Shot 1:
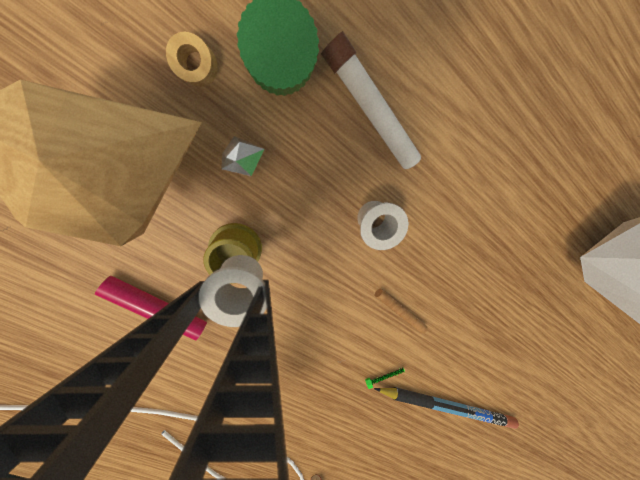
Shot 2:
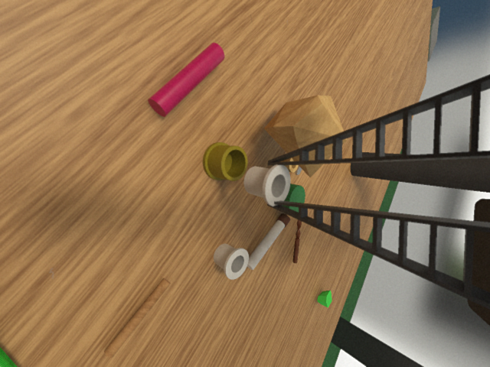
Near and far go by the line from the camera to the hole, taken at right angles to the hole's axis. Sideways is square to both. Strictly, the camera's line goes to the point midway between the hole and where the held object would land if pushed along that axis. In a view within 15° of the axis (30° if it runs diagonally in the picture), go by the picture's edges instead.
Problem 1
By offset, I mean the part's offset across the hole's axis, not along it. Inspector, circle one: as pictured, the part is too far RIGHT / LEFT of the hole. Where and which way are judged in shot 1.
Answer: Right
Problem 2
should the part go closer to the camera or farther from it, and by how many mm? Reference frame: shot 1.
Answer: farther from the camera, 5.8 mm
